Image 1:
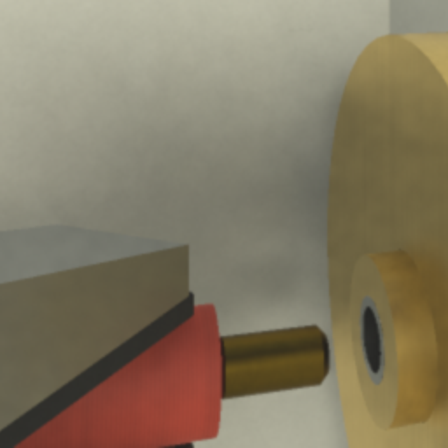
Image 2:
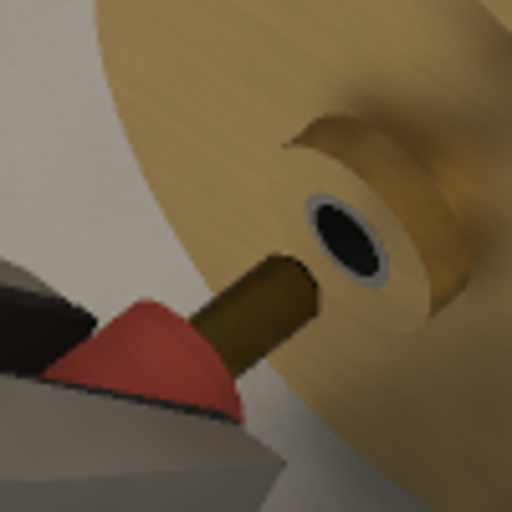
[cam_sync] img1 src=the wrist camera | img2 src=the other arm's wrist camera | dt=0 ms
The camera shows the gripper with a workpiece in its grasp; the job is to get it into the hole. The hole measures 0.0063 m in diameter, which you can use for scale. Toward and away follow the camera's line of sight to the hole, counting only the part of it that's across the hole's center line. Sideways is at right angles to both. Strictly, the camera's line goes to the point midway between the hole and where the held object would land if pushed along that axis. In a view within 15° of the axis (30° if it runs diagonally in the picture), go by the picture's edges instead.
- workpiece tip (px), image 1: (325, 353)
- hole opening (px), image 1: (372, 339)
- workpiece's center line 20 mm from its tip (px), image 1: (114, 382)
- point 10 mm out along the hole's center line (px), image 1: (275, 355)
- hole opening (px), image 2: (347, 240)
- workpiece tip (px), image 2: (301, 279)
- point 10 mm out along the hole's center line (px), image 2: (248, 321)
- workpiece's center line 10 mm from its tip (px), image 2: (197, 360)
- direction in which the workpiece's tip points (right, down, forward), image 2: [0.67, -0.54, 0.50]
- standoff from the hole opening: 5.1 mm
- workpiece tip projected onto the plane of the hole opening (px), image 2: (351, 238)
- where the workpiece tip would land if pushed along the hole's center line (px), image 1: (373, 345)

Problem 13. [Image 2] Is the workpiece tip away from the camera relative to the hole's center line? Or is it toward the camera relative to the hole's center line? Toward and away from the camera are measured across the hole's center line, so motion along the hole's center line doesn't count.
toward

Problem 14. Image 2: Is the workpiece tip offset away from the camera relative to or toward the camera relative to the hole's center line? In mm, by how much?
toward, 0.6 mm
